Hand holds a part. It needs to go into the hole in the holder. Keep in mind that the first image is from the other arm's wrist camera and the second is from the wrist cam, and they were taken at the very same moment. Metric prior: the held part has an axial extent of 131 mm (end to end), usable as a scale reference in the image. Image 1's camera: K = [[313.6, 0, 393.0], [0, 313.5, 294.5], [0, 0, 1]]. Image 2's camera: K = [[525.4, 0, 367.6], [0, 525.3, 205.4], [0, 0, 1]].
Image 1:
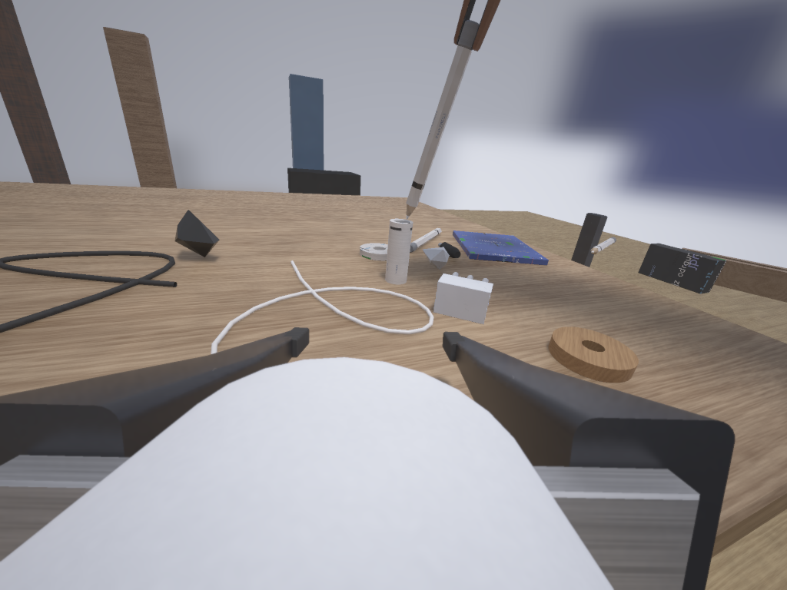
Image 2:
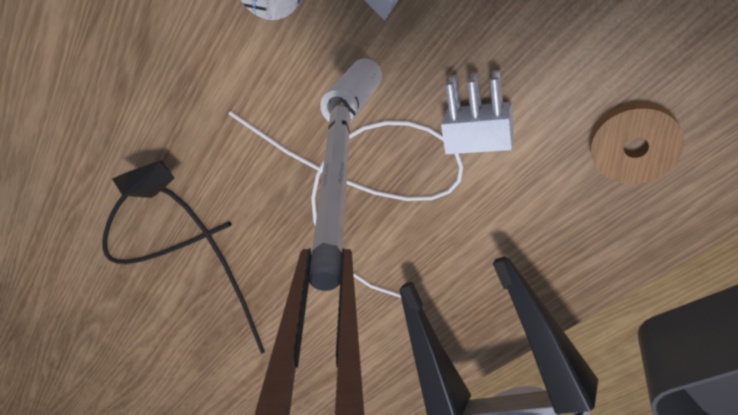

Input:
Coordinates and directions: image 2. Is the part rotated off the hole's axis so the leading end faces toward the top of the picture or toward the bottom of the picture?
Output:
up
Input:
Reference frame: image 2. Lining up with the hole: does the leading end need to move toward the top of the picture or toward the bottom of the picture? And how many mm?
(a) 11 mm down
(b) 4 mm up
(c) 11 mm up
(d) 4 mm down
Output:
d
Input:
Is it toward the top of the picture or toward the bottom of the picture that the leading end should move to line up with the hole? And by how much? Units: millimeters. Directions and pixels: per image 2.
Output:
4 mm down
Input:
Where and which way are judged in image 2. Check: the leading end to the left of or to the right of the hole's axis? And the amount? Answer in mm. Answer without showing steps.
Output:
3 mm right
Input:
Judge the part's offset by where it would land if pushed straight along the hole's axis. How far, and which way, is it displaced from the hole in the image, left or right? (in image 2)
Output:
3 mm right
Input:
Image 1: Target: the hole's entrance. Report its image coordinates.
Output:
(401, 221)
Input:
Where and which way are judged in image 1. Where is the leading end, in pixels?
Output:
(406, 218)
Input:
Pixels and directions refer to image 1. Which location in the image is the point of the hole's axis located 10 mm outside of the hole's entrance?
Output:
(402, 209)
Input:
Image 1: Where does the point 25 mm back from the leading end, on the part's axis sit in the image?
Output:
(416, 190)
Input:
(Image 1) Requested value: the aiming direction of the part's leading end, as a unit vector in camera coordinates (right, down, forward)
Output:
[-0.29, 0.78, 0.55]
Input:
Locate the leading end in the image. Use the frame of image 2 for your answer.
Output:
(341, 103)
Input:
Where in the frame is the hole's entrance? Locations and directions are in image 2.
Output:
(337, 108)
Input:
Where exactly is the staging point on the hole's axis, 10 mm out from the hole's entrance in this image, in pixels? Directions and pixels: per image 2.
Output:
(331, 115)
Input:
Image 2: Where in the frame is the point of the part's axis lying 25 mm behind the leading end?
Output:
(339, 125)
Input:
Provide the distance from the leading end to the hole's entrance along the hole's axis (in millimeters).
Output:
2
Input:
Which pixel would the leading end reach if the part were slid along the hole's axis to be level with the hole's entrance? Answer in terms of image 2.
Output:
(342, 102)
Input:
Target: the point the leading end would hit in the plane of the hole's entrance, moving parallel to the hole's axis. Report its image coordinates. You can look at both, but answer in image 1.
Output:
(406, 221)
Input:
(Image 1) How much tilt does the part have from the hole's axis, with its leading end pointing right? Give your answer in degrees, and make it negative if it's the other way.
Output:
-13
